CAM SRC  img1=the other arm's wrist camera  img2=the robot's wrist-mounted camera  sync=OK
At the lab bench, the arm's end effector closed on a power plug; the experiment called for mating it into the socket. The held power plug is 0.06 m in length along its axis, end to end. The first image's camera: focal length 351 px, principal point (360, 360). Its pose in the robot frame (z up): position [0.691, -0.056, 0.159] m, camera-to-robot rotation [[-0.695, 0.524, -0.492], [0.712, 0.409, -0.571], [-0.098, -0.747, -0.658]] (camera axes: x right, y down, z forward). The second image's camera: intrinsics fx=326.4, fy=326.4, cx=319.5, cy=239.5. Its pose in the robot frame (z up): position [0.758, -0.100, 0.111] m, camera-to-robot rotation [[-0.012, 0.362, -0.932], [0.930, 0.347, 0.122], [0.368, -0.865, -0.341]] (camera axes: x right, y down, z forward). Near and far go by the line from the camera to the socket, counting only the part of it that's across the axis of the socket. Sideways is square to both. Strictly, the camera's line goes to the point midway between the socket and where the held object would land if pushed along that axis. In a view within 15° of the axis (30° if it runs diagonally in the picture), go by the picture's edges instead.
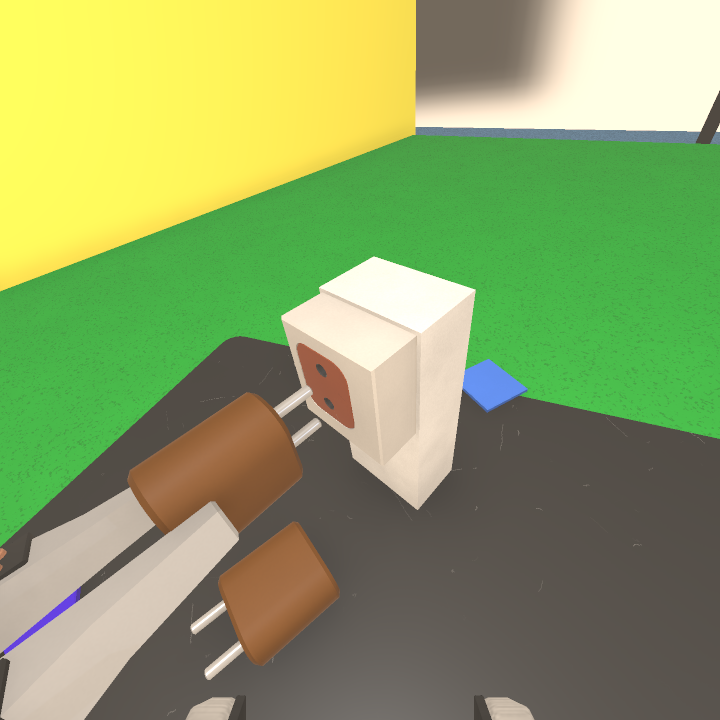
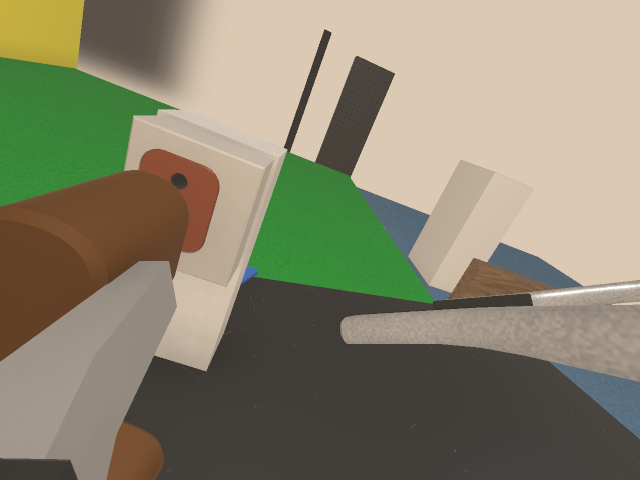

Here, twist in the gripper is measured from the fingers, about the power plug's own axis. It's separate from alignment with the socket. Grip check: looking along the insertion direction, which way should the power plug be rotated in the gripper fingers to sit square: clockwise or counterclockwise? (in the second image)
Counterclockwise
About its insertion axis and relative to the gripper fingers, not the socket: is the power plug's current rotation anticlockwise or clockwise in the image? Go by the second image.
clockwise
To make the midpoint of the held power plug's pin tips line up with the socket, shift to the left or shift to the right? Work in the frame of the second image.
left
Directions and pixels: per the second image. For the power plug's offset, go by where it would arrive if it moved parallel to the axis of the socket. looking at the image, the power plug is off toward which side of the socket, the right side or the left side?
the right side
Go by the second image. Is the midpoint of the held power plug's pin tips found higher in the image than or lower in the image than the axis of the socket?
lower
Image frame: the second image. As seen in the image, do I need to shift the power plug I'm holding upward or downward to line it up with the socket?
upward
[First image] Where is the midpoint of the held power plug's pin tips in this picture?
(314, 406)
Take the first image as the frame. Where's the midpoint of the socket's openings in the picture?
(325, 387)
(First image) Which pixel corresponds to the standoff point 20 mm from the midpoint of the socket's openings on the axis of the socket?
(285, 418)
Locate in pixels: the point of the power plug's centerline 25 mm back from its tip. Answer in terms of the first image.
(261, 447)
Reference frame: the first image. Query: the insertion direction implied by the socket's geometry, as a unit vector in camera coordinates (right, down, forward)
[0.70, -0.52, 0.49]
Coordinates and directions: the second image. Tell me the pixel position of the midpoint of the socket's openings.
(173, 204)
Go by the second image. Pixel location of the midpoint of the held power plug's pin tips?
(168, 218)
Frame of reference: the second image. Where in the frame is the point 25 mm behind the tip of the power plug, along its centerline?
(130, 243)
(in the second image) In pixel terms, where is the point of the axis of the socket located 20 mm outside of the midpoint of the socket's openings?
(147, 220)
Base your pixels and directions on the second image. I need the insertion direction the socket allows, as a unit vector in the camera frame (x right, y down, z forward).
[0.01, -0.36, 0.93]
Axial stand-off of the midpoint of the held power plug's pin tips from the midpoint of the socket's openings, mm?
8 mm
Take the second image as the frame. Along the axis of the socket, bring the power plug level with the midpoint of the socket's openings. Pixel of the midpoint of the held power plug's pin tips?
(177, 211)
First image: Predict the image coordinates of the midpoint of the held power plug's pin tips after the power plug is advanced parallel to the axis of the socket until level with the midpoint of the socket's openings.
(329, 394)
